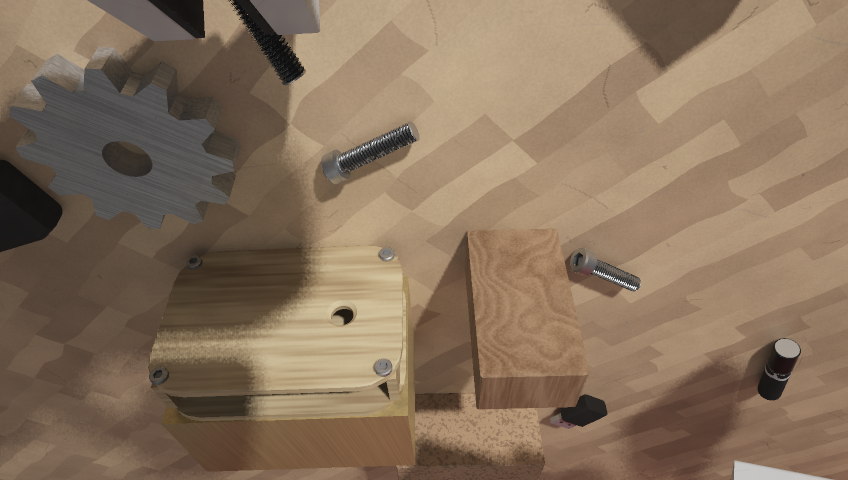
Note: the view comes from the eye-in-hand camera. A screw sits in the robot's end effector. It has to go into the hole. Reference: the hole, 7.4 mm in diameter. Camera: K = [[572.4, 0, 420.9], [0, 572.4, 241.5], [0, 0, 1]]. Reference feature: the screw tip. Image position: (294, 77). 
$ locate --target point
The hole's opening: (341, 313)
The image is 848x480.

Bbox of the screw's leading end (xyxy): [283, 70, 306, 85]
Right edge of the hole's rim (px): (352, 310)
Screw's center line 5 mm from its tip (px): (281, 56)
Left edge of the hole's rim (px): (330, 316)
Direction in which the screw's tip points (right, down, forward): [0.46, 0.72, 0.51]
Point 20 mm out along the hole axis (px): (331, 275)
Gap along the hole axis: 86.3 mm
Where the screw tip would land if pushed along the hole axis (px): (351, 308)
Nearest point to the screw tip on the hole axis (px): (278, 83)
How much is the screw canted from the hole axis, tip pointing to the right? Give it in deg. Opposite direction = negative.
20
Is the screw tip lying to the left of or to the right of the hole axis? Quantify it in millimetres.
3.5 mm right
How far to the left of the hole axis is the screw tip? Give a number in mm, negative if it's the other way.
-3.5
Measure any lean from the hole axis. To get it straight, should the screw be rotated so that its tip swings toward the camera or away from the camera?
Away from the camera
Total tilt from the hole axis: 28°
